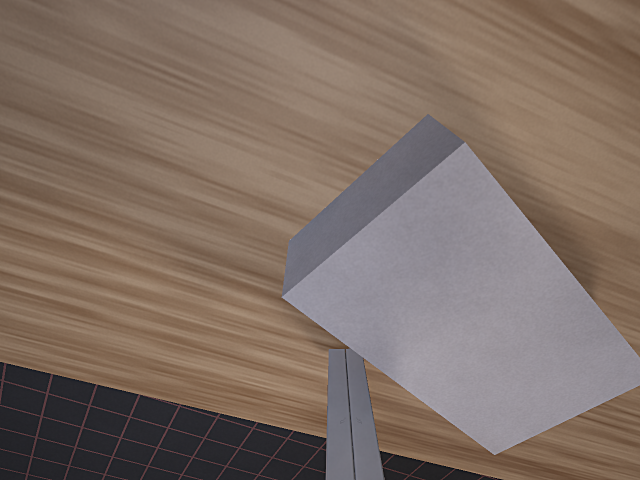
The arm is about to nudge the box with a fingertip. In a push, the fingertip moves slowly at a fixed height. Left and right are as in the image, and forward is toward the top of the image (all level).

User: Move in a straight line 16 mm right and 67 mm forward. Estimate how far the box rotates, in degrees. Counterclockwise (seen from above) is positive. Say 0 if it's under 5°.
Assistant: -39

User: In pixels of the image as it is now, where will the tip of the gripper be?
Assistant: [410, 191]

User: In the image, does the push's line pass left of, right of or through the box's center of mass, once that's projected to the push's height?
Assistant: Left of it

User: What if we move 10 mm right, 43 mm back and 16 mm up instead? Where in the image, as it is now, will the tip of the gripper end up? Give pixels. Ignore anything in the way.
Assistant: [369, 475]

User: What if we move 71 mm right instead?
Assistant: [539, 361]

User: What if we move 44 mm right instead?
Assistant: [463, 362]

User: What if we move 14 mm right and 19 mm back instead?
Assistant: [378, 396]

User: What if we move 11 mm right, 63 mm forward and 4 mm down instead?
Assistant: [387, 200]
